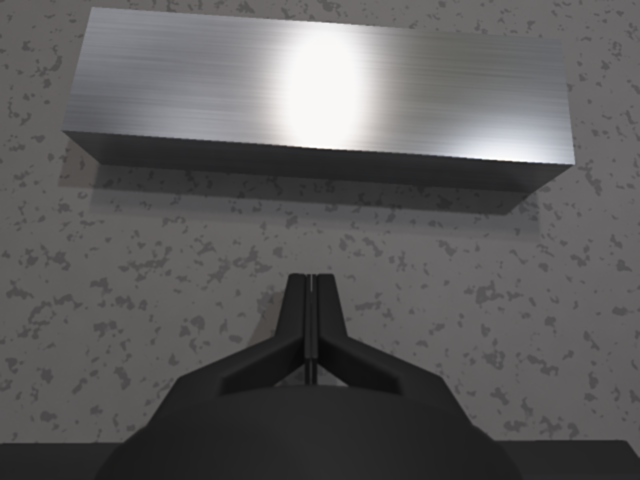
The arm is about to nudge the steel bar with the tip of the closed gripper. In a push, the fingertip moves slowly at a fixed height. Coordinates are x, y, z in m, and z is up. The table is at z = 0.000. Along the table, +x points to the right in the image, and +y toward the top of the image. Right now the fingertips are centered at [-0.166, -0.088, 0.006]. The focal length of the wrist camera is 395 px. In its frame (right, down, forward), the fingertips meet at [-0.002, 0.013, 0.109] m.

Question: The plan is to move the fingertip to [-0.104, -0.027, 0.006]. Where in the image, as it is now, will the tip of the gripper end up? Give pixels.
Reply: [507, 97]

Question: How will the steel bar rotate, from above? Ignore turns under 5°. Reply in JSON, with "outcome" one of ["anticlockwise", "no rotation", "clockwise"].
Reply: {"outcome": "anticlockwise"}

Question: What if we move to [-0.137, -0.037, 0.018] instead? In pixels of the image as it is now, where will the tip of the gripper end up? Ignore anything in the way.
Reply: [416, 103]
